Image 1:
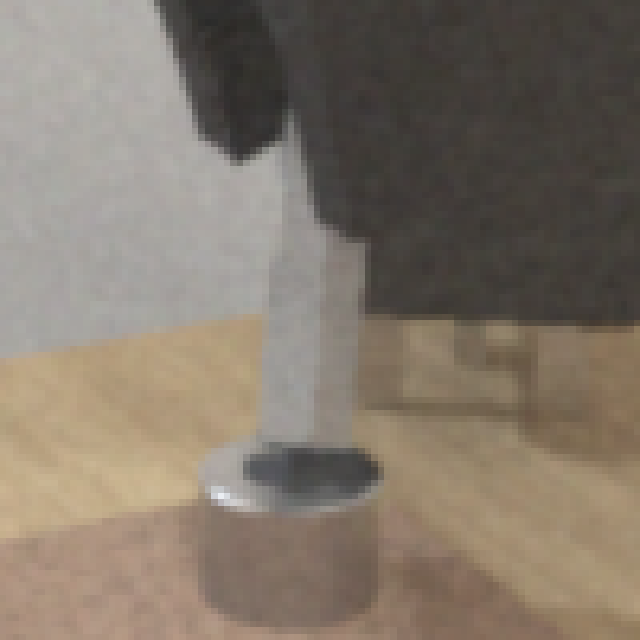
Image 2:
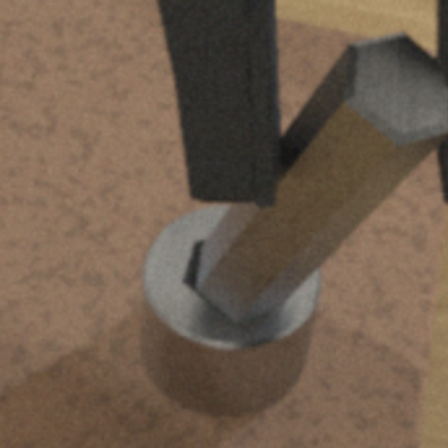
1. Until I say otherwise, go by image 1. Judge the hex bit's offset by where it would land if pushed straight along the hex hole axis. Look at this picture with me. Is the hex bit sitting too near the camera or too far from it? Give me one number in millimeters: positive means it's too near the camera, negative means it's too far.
-1.7 mm

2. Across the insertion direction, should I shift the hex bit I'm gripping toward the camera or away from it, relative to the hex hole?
I should shift it toward the camera.

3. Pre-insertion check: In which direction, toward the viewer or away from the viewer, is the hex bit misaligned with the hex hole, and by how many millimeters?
Away from the viewer, 1.7 mm

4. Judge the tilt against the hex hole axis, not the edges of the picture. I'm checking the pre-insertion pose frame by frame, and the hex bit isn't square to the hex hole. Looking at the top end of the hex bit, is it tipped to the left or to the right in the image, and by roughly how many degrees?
To the right, about 2.8°

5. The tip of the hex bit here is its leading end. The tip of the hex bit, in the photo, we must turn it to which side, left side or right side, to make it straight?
right

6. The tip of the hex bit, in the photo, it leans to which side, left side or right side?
left

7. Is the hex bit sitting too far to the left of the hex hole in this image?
No

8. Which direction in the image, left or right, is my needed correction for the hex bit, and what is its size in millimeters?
Left, 1.1 mm

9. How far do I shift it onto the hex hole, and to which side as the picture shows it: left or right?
1.1 mm to the left

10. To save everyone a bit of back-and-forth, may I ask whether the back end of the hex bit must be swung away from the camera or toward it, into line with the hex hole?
Toward

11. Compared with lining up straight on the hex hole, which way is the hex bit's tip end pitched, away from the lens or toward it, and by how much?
Toward the lens, 20.1°

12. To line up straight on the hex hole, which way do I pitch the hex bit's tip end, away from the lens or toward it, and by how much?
Away from the lens, 20.1°
